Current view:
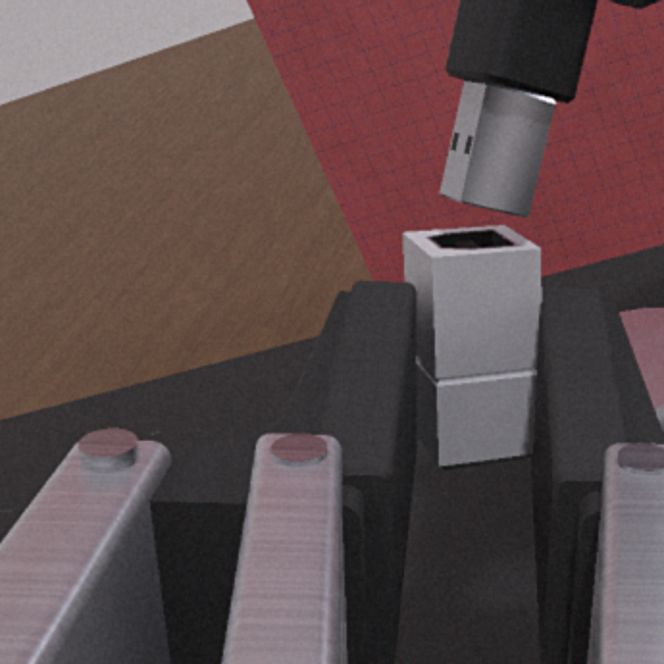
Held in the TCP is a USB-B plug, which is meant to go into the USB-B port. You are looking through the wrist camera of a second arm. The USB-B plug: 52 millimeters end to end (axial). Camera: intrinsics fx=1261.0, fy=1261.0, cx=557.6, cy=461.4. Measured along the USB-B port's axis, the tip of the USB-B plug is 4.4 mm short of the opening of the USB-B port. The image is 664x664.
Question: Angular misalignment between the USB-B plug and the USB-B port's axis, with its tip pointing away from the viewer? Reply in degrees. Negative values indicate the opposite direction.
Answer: -8
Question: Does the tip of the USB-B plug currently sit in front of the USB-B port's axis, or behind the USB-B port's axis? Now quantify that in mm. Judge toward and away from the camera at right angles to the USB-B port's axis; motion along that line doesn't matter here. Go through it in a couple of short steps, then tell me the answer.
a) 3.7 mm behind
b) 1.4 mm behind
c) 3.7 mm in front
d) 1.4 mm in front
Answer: Tip at (481, 206), USB-B port at (470, 240)
Gap along the axis ≈ 4.4 mm
Pushed straight in, it lands at (482, 247)
Its miss has a component of 7.7 px toward the viewer
Scale that way ≈ 2.08 px/mm
Offset = 7.7 / 2.08 = 3.7 mm
Answer: c
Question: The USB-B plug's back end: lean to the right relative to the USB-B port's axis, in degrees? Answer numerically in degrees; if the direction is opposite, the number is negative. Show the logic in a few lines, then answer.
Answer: Tip at (481, 206)
10 mm back along its center line: (503, 109)
If it were straight, that would be at (479, 106)
The difference has a component of 24.1 px to the right
At about 9.87 px/mm, that's 24.1 / 9.87 = 2.4 mm
Its back end leans asin(2.4 / 10) = 14° that way, so its tip points to the left
Answer: 14
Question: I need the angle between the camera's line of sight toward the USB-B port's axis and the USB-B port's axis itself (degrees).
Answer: 78
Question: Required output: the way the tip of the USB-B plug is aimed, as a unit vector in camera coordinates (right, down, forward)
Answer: [-0.24, 0.95, 0.22]
